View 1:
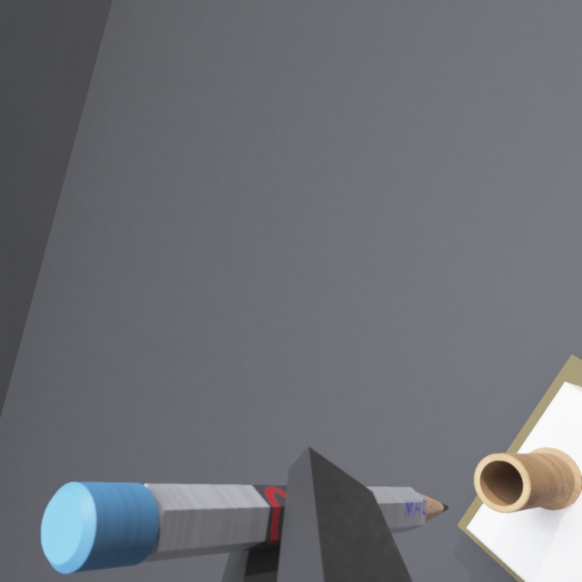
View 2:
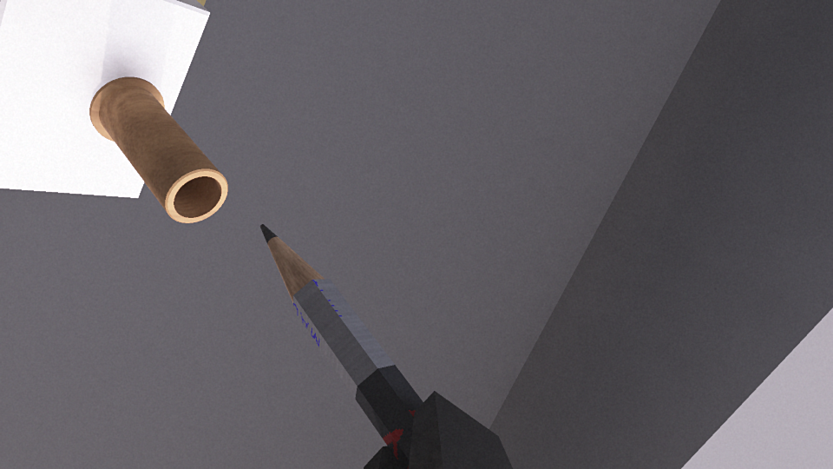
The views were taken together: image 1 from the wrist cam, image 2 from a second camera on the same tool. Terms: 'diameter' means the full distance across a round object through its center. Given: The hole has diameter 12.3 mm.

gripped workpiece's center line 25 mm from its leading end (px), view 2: [319, 304]
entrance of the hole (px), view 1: [501, 483]

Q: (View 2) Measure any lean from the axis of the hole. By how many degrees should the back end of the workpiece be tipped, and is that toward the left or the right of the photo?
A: 4°, toward the right.
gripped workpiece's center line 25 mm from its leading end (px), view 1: [402, 509]
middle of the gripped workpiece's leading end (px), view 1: [446, 507]
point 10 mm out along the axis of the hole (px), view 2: [217, 221]
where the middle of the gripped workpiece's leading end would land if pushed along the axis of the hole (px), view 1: [481, 502]
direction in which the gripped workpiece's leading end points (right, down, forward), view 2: [-0.59, -0.65, 0.48]

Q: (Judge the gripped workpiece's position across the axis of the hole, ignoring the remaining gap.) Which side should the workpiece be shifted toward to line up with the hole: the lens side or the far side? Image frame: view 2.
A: the far side

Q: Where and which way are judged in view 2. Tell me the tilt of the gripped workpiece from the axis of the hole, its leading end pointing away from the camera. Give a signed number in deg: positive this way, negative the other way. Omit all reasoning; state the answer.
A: -2

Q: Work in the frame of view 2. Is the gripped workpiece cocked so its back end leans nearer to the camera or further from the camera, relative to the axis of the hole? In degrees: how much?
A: 2 degrees further
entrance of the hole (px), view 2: [198, 197]
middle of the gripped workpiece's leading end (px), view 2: [262, 225]
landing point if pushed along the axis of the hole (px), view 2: [214, 171]

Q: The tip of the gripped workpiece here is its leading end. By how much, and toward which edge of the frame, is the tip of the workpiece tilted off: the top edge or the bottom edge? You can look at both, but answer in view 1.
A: 2° toward the bottom edge
